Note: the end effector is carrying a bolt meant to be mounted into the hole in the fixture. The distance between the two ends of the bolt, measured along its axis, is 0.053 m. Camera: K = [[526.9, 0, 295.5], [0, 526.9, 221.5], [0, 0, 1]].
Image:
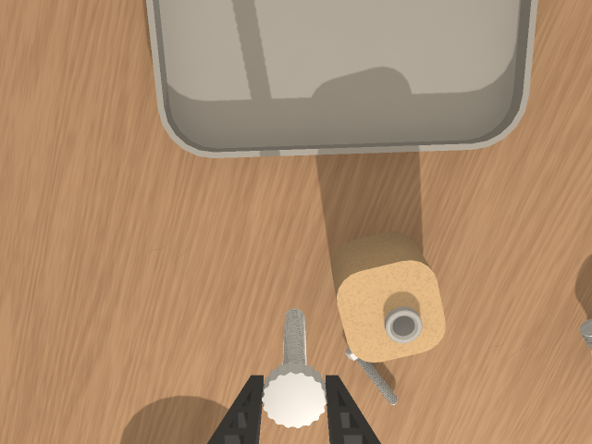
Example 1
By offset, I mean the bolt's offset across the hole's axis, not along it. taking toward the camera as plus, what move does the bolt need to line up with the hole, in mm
-13.4 mm
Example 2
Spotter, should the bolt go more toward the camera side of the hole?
No
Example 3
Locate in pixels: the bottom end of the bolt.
(294, 317)
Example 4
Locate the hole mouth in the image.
(404, 327)
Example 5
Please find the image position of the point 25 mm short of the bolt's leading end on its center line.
(294, 350)
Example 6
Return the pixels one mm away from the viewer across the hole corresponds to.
2.3
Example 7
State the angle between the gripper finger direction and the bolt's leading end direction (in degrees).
0
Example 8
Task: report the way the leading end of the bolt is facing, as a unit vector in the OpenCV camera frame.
[0.00, -0.29, 0.96]
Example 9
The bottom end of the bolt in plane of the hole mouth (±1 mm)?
Yes
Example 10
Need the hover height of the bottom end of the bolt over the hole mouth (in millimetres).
0.1
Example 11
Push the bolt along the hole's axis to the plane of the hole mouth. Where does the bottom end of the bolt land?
(294, 316)
